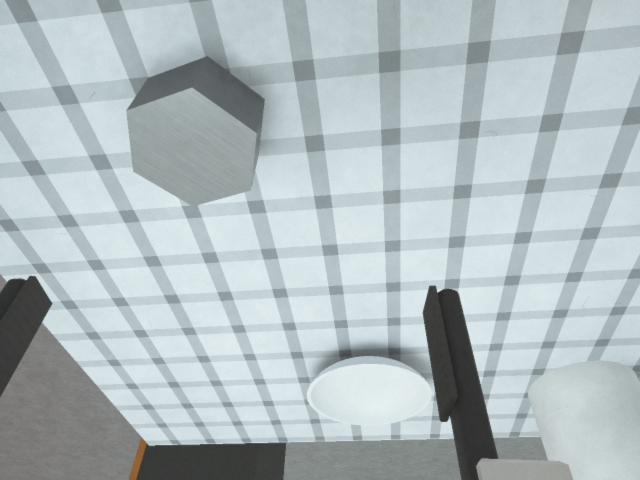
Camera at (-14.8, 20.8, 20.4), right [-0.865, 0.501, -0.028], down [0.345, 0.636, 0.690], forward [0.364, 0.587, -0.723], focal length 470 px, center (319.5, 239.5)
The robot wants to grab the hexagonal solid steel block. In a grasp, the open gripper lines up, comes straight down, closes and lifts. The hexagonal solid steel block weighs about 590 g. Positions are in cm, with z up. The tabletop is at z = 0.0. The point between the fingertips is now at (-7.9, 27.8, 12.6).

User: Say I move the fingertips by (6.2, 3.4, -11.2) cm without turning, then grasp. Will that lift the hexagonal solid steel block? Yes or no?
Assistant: No

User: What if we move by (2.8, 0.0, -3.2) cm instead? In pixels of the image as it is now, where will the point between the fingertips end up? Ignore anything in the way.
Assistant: (182, 243)

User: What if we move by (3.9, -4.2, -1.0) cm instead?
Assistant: (15, 215)

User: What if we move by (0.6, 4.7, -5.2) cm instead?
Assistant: (313, 263)

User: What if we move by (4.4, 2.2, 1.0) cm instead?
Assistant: (157, 402)

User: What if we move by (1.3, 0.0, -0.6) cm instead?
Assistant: (198, 292)

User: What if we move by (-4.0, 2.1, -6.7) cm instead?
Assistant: (387, 148)

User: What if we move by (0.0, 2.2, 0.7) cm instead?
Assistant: (278, 358)
